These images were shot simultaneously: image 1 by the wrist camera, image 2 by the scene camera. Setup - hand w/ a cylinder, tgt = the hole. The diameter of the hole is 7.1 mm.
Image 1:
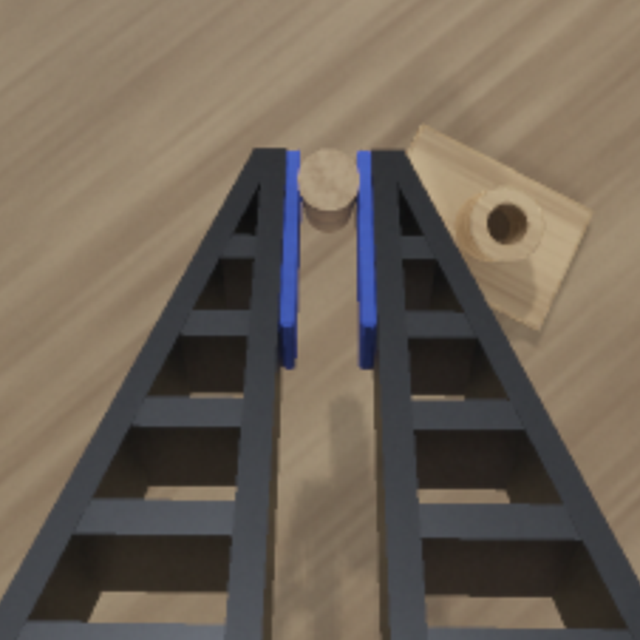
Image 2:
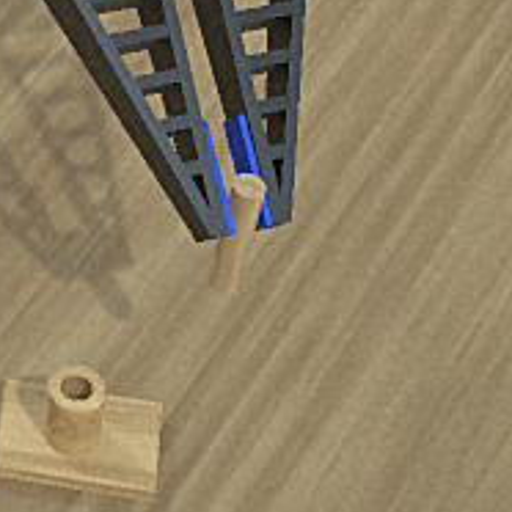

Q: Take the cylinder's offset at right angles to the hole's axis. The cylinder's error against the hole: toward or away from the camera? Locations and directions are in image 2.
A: Away

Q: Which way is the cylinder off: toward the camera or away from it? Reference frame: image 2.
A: Away from the camera, 15 mm.

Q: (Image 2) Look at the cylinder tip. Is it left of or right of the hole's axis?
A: Right

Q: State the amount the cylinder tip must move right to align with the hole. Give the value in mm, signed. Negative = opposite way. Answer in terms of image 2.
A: -28

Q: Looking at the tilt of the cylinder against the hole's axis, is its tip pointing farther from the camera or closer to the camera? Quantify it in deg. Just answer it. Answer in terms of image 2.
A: 2° farther

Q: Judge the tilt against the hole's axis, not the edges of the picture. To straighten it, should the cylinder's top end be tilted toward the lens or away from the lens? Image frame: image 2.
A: Away from the lens, 2 degrees.

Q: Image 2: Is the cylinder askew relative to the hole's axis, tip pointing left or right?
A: Left

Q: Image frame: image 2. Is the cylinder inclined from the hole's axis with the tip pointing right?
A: No

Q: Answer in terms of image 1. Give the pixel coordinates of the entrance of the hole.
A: [507, 223]

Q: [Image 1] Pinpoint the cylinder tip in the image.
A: [328, 208]

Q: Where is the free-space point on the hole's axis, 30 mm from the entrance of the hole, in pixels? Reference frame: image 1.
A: [552, 217]

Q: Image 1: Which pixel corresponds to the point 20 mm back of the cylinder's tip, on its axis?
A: [328, 192]

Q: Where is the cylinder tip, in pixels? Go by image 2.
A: [224, 281]

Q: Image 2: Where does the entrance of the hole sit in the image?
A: [77, 387]

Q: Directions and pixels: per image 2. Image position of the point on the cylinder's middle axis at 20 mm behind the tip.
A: [239, 223]

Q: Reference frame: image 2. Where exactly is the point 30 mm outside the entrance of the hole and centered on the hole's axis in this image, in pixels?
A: [87, 301]

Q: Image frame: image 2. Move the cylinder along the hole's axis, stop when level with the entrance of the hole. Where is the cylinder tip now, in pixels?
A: [209, 360]

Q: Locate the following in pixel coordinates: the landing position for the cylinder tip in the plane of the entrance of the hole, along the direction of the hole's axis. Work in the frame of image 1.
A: [324, 216]
